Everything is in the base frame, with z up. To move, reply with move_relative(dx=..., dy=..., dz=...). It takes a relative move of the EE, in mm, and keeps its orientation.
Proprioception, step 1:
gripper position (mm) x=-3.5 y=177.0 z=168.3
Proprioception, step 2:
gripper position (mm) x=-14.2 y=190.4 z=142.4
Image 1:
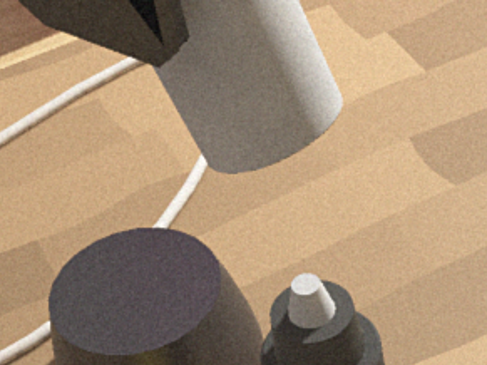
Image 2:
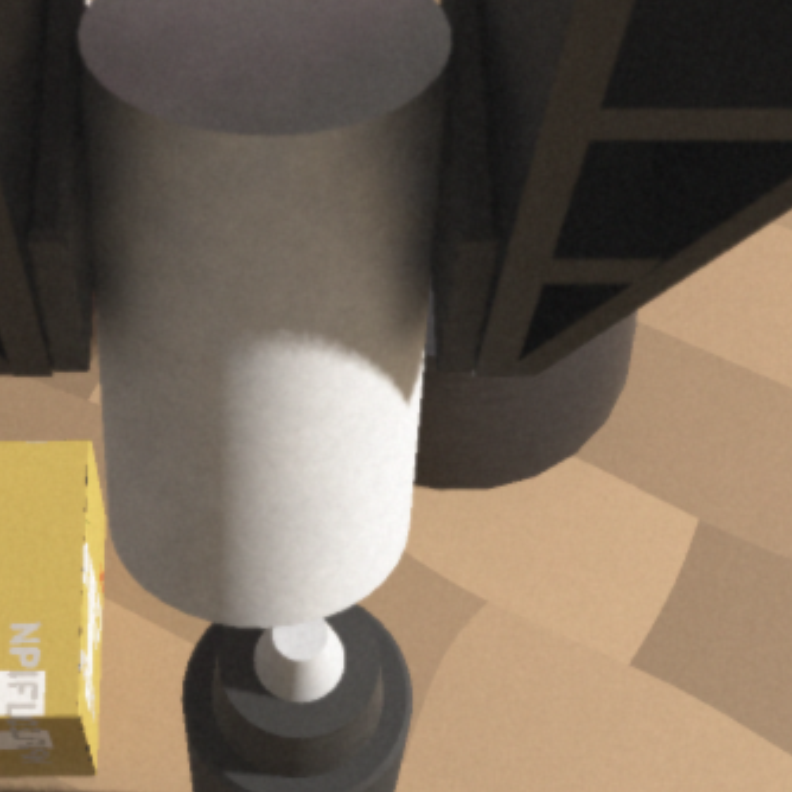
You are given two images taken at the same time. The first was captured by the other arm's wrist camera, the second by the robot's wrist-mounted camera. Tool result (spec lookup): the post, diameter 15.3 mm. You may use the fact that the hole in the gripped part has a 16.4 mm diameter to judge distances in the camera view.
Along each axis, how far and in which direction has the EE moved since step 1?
x=-10.7 y=13.4 z=-25.9
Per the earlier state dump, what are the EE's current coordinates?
x=-14.2 y=190.4 z=142.4
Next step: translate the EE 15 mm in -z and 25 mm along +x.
move_relative(dx=25.0, dy=0.0, dz=-15.0)
